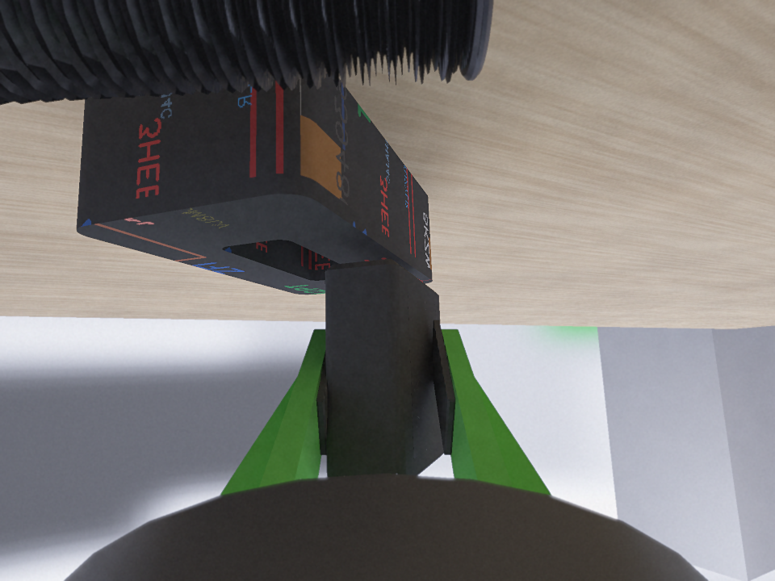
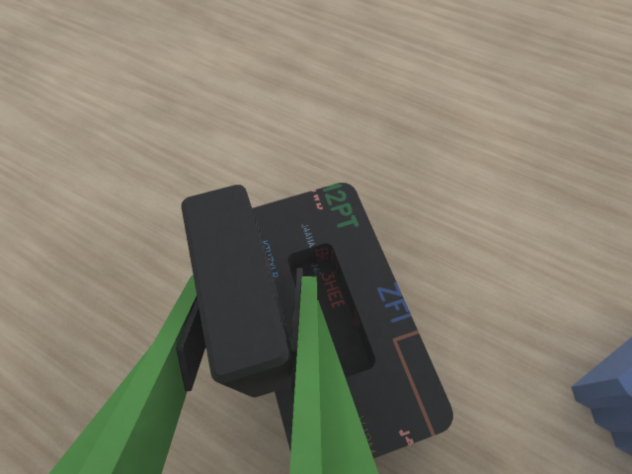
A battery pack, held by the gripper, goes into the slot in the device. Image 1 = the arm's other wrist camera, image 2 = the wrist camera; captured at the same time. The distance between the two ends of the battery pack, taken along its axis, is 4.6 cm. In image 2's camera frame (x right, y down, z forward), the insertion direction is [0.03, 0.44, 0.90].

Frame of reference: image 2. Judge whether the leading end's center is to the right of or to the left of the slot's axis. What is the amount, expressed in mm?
left, 23.9 mm
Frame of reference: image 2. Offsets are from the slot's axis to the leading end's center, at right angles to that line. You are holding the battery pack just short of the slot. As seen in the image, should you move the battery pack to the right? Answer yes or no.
Yes
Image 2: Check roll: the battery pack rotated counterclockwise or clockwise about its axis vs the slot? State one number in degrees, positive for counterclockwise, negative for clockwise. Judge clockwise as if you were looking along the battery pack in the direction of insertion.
-1
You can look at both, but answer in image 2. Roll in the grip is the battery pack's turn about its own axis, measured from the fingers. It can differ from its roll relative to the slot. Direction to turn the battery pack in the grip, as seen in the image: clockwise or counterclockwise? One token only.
clockwise
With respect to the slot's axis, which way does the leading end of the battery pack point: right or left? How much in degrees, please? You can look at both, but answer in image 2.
0°
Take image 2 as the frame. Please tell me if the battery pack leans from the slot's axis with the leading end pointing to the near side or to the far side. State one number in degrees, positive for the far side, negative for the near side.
1
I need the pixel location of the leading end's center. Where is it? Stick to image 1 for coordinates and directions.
[390, 279]
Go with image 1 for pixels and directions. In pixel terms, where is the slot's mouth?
[301, 263]
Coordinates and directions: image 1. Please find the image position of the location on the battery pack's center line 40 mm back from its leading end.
[395, 445]
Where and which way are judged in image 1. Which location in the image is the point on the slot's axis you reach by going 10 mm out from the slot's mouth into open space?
[302, 301]
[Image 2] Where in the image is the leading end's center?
[258, 319]
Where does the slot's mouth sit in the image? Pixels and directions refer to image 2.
[329, 307]
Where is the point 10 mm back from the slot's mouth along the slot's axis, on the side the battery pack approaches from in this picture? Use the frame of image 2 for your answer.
[329, 298]
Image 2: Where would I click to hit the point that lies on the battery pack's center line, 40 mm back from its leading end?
[234, 278]
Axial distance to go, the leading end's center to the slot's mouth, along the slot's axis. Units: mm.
6.3 mm
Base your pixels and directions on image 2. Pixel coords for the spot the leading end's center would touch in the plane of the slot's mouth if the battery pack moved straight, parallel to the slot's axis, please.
[261, 324]
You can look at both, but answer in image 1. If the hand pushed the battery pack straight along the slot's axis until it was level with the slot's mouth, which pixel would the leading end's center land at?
[389, 255]
